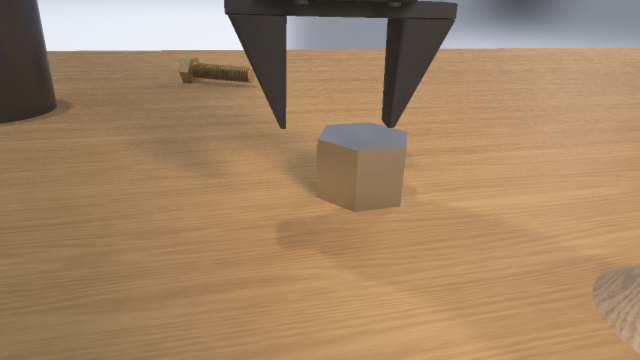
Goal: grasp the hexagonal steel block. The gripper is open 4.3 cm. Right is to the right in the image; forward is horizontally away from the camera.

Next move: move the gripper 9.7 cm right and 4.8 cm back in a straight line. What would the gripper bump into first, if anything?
Nothing
